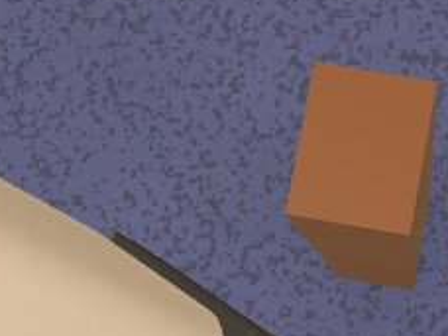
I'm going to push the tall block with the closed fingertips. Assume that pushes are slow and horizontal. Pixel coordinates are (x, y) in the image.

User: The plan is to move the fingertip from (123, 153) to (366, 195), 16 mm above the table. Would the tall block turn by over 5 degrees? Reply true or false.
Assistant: true
